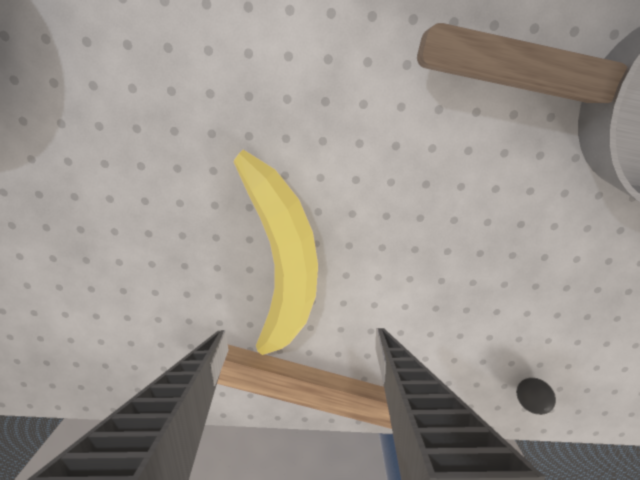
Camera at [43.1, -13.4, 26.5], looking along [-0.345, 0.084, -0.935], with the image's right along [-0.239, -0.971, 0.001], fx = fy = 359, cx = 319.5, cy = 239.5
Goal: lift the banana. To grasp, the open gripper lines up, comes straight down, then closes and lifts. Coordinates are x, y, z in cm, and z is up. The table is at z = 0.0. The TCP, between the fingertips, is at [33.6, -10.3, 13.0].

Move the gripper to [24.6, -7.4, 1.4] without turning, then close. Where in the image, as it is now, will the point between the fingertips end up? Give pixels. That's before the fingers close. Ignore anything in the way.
[303, 348]

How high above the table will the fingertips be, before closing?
1.4 cm

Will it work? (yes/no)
no
